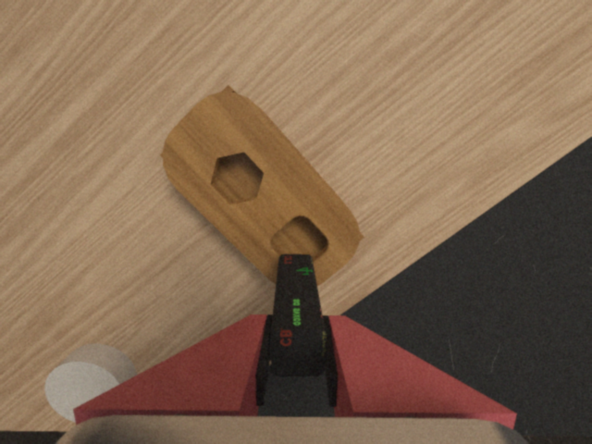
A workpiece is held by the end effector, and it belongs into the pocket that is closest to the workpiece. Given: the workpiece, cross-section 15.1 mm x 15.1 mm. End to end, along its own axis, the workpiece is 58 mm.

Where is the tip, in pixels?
(295, 269)

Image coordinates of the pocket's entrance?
(299, 244)

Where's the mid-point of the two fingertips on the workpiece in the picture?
(297, 327)

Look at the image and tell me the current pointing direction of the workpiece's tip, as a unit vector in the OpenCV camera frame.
[-0.03, -0.26, 0.97]

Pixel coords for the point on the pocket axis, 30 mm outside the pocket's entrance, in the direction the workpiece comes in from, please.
(300, 270)

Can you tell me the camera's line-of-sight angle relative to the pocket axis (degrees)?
19 degrees

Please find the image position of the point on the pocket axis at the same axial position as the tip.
(299, 248)

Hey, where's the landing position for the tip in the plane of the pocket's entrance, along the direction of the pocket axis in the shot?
(295, 265)

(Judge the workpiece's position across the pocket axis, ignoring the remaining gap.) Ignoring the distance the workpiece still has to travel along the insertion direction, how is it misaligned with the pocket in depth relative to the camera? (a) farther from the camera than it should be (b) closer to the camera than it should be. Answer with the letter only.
a

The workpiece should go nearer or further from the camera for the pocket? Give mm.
Nearer, 10 mm.
